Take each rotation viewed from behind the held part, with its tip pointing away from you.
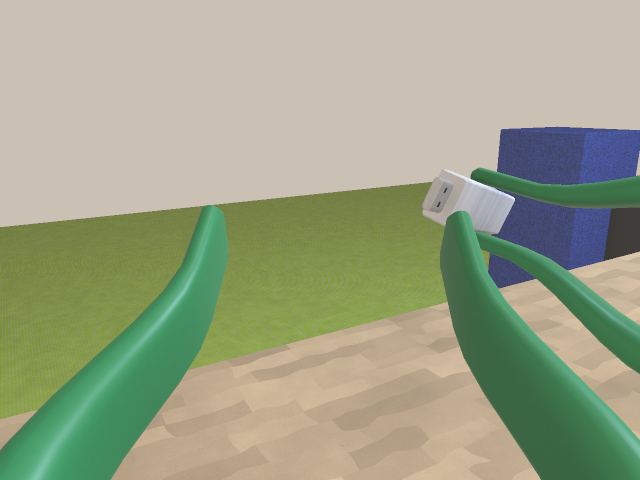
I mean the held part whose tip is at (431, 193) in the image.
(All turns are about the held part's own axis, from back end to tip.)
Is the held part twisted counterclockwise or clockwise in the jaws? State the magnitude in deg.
6° counterclockwise
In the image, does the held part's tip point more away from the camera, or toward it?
toward
